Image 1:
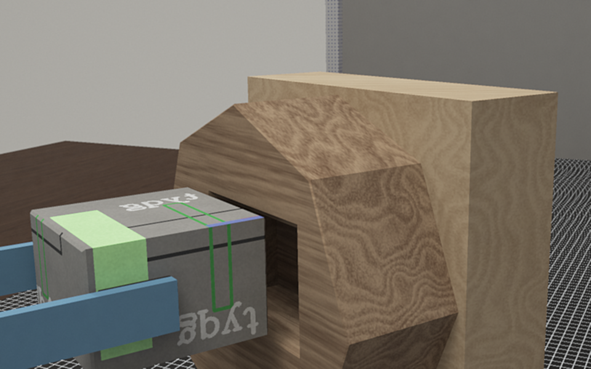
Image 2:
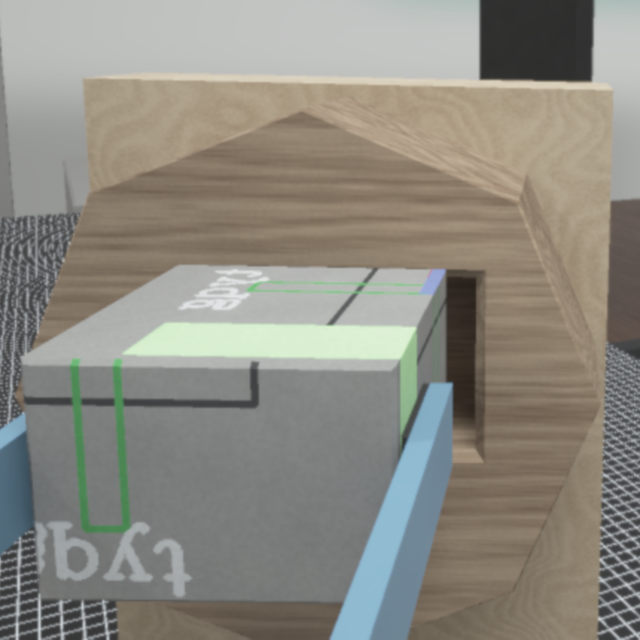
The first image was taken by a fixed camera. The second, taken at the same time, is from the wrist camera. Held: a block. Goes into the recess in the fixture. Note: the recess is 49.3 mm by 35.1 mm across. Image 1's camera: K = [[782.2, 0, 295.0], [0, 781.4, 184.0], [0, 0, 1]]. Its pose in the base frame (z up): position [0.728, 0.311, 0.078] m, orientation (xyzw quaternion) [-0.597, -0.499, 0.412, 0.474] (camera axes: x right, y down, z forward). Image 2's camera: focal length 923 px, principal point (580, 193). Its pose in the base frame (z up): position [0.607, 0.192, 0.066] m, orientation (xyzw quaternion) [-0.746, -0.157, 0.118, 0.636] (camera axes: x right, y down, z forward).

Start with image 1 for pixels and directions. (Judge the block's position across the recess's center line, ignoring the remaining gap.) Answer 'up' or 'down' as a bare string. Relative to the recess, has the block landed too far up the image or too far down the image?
up
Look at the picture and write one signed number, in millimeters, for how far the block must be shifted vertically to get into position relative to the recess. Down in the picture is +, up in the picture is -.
+5.3 mm
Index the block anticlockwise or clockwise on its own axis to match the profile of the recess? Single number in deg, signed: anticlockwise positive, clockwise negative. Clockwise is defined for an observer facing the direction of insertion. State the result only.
0.0
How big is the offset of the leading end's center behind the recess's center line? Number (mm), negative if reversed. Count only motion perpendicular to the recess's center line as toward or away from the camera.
2.6
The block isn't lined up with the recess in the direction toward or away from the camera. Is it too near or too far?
Too far
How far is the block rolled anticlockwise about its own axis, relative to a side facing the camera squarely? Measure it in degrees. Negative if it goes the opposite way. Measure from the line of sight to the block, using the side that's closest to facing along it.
-19.3
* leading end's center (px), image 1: (226, 255)
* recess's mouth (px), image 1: (250, 268)
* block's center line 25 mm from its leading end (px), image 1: (149, 271)
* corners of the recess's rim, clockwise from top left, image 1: (211, 197), (293, 230), (295, 349), (215, 299)
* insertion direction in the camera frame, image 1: [0.84, -0.13, 0.53]
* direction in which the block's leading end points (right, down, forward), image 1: [0.84, -0.13, 0.53]
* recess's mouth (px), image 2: (346, 366)
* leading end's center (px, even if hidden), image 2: (316, 355)
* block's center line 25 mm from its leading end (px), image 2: (274, 408)
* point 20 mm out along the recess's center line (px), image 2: (319, 406)
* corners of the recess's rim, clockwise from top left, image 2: (214, 275), (475, 280), (474, 453), (221, 449)
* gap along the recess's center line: 5.7 mm
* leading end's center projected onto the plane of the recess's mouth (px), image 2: (324, 345)
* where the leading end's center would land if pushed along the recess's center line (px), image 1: (243, 252)
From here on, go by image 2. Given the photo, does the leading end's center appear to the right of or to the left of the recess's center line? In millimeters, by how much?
4.2 mm left
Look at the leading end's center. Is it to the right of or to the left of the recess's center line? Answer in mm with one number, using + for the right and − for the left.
-4.2
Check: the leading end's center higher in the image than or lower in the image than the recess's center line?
higher
